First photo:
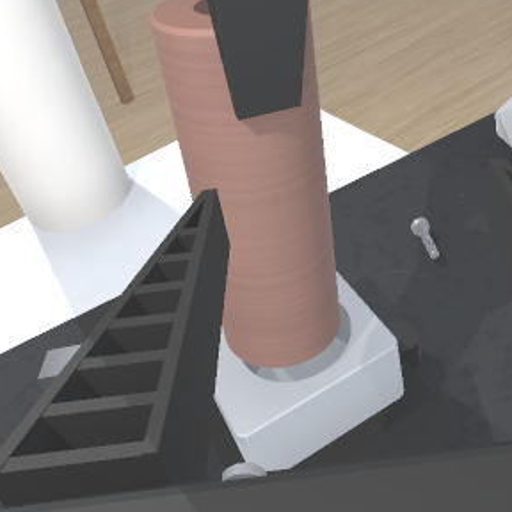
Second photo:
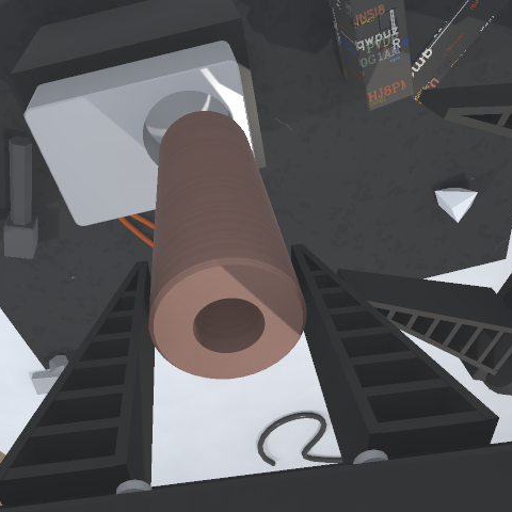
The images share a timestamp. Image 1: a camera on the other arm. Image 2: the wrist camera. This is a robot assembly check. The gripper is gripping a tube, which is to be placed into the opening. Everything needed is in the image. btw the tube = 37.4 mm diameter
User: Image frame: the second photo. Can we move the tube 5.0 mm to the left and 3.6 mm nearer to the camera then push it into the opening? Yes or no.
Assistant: No. Tilt the tube's rear end 5° further from the camera, pivoting on its tip. Then make that move, and slide it straight in.
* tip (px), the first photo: (283, 322)
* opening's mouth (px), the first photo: (295, 333)
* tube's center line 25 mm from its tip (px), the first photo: (273, 263)
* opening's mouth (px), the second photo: (189, 136)
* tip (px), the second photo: (205, 156)
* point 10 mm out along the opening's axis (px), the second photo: (191, 146)
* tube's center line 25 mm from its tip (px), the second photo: (208, 182)
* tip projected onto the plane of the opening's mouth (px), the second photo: (202, 141)
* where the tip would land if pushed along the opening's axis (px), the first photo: (290, 348)
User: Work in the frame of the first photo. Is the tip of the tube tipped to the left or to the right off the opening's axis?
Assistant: left
